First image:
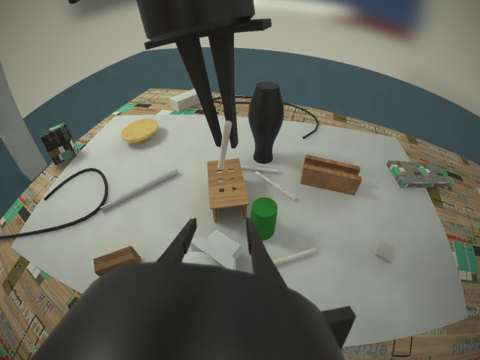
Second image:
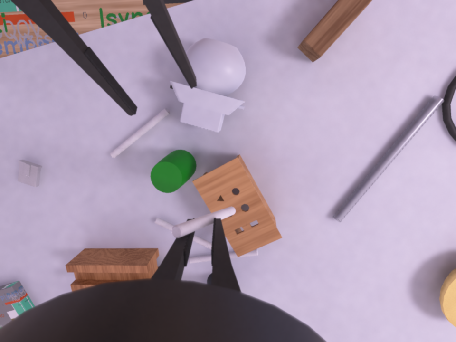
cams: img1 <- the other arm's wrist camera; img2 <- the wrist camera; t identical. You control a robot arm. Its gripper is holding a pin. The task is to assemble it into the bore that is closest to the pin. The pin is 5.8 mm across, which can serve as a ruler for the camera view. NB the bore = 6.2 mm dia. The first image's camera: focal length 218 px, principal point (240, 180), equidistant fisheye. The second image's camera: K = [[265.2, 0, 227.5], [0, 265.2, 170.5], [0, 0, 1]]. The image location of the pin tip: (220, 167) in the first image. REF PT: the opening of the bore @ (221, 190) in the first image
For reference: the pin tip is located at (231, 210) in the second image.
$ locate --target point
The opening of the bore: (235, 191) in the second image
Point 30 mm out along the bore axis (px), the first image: (219, 170)
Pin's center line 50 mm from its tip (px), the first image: (225, 138)
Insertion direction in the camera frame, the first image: [0.01, 0.71, 0.70]
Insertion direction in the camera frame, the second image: [0.10, -0.26, 0.96]
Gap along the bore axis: 31.9 mm
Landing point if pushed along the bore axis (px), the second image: (235, 194)
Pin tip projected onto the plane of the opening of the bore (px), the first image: (222, 188)

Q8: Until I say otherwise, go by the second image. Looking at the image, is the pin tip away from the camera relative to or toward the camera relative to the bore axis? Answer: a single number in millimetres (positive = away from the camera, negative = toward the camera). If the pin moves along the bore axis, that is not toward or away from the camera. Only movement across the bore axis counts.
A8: 2.6

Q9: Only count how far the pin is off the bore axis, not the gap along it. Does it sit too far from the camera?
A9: Yes.

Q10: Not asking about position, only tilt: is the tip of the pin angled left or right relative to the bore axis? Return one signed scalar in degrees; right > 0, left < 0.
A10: 18

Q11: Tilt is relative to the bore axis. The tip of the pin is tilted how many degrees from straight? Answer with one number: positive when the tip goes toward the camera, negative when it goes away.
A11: -11°

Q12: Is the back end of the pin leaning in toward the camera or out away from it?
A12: toward

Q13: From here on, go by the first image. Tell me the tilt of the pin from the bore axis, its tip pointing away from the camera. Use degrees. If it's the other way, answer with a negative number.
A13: 20

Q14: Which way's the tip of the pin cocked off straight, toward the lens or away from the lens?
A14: Away
